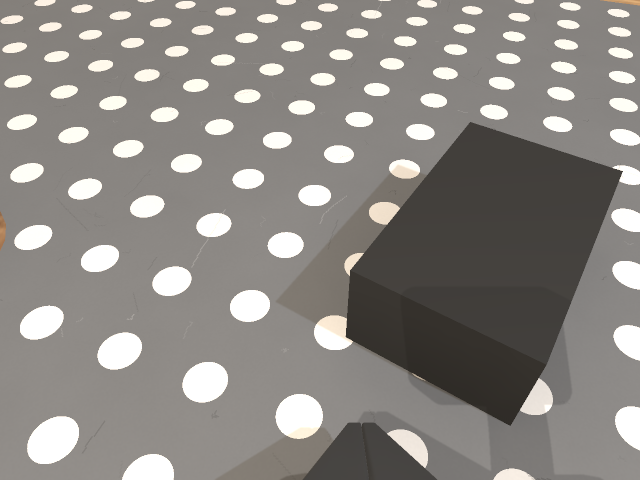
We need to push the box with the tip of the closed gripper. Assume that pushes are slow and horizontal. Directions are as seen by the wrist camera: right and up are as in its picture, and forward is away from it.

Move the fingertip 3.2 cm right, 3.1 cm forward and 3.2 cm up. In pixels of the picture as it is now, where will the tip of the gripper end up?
[458, 298]

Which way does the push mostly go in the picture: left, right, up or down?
up

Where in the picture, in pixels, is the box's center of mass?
[487, 252]

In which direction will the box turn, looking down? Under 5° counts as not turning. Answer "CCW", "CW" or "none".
none
